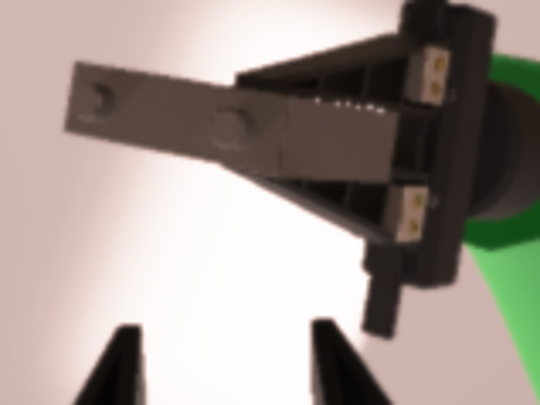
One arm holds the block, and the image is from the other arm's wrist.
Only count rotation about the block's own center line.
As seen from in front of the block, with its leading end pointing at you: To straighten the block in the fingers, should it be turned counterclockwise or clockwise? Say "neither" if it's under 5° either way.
neither
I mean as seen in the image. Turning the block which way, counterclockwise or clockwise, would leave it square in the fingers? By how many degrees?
0°
